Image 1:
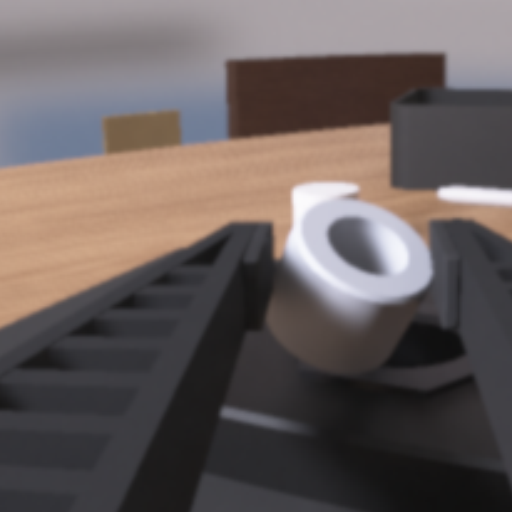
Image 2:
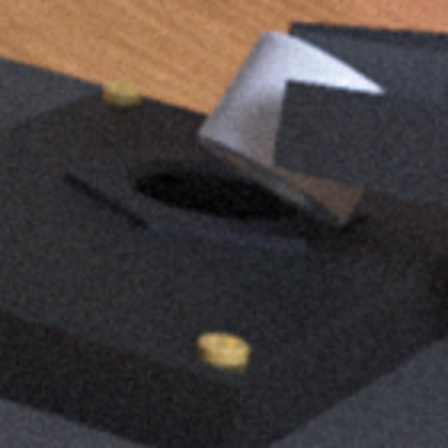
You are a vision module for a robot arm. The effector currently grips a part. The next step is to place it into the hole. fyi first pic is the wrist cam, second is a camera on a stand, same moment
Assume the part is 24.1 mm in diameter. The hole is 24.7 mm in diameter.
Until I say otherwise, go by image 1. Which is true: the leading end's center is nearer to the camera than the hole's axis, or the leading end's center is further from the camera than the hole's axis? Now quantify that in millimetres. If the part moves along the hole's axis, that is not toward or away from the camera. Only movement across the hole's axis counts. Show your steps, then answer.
Image 1: leading end at [330, 319], hole at [402, 337]
Image 2: leading end at [269, 180], hole at [217, 189]
Let g be the gap along the axis, d the offset away from image 1's camera, and s the offset to the right in image 1
s ≈ -12.8 mm
In image 1 it looks 3.1 mm out along the axis: 0.93 g + 0.38 d + 0.02 s = 3.1
In image 2 it looks 7.0 mm across the axis (right is positive): -1.0 d + 0.01 s = 7.0
Solving: g = 6.5 mm, d = -7.1 mm
So: nearer, 7.1 mm
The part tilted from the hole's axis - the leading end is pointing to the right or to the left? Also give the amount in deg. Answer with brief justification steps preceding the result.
Leading end at [330, 319]
10 mm back along its center line: [350, 279]
If it were straight, that would be at [329, 264]
The difference has a component of 21.9 px to the right
At about 5.97 px/mm, that's 21.9 / 5.97 = 3.7 mm
Its back end leans asin(3.7 / 10) = 22° that way, so its leading end points to the left
So: left, 22 deg
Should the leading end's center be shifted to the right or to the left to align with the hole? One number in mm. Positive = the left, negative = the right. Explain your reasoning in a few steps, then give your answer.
Leading end at [330, 319], hole at [402, 337]
Gap along the axis ≈ 6.5 mm
Pushed straight in, it lands at [331, 353]
Its miss has a component of 71.2 px to the left
Scale that way ≈ 5.56 px/mm
Offset = 71.2 / 5.56 = 12.8 mm
So: -12.8
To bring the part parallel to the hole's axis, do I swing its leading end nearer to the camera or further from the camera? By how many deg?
nearer, 24 deg
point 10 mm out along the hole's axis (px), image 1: [402, 286]
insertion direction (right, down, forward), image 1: [0.01, 0.97, 0.25]
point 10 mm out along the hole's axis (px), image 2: [228, 124]
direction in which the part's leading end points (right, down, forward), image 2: [-0.54, 0.84, -0.07]
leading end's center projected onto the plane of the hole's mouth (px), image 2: [262, 223]
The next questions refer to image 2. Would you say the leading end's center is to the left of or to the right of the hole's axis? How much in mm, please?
right, 7.0 mm
